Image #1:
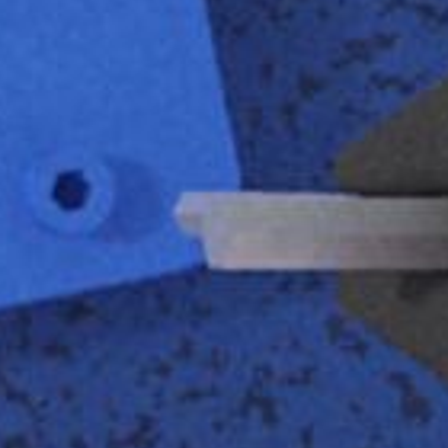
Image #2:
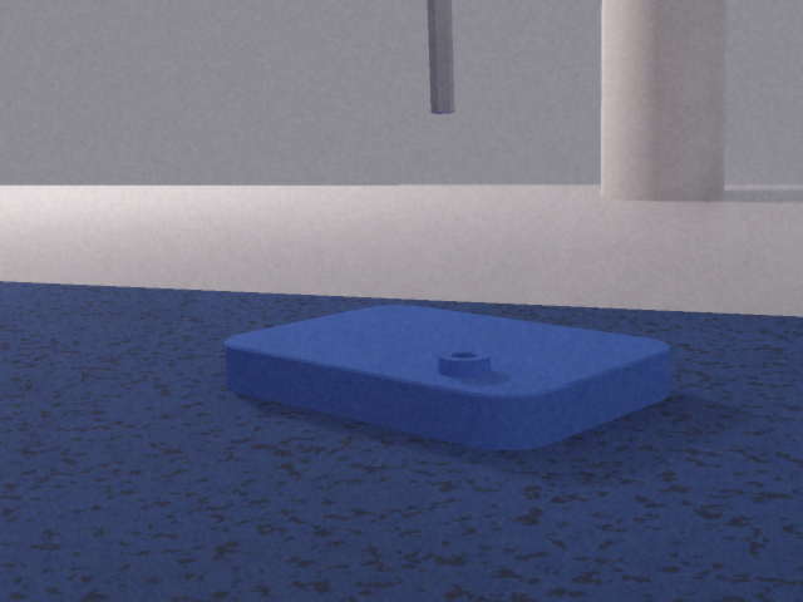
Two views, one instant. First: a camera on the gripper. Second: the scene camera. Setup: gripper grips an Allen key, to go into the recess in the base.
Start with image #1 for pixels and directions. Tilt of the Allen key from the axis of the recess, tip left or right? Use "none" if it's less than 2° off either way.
none
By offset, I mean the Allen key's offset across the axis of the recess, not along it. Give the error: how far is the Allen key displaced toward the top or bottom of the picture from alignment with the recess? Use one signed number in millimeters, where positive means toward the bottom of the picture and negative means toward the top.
+3.0 mm
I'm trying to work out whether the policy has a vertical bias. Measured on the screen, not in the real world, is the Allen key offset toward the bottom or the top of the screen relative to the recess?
Bottom
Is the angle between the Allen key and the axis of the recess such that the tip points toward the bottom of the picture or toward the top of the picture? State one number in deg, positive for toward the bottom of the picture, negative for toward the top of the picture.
-2
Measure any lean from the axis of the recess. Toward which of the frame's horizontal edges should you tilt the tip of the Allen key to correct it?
Toward the bottom edge
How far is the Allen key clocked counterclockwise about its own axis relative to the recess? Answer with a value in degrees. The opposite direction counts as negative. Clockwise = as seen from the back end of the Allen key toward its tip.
-11
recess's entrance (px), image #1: x=72, y=191
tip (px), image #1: x=195, y=212
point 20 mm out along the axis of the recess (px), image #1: x=131, y=184
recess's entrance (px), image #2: x=464, y=354
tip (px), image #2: x=442, y=113
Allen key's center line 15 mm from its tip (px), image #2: x=439, y=17
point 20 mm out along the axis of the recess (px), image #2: x=462, y=236
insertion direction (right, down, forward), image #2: [0.02, 0.98, 0.18]
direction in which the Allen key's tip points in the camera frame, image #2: [0.04, 0.97, 0.22]
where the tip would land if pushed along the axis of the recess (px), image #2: x=446, y=356
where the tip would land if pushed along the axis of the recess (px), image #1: x=62, y=220
